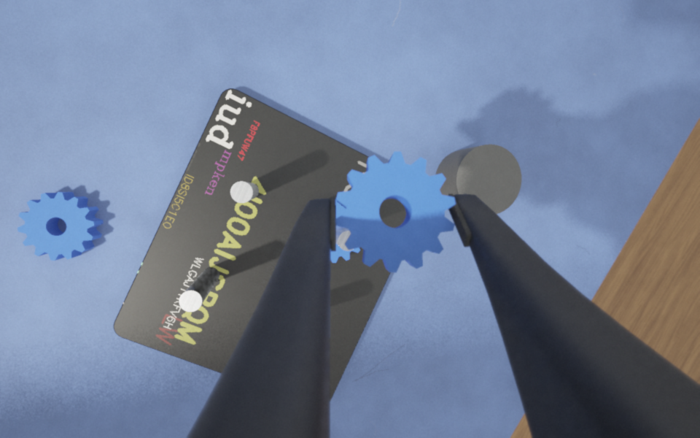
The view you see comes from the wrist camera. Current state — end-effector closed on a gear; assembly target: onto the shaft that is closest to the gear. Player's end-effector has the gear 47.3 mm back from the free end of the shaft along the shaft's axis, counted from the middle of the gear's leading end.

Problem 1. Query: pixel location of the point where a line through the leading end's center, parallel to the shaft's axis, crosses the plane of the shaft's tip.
(358, 205)
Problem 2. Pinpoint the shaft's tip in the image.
(348, 240)
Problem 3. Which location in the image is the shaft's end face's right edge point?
(358, 240)
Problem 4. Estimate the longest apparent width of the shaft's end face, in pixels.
20 px
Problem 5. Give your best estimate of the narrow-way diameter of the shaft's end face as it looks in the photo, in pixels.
20 px
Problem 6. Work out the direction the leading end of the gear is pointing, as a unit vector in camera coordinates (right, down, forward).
[0.00, 0.04, 1.00]
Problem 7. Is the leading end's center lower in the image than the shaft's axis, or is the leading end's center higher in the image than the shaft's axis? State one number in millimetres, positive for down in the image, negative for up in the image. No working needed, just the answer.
-15
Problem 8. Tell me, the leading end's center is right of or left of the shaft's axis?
right
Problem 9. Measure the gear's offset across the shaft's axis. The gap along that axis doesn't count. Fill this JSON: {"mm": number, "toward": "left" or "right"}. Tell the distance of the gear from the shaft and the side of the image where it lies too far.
{"mm": 4, "toward": "right"}
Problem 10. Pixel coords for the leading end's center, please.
(391, 213)
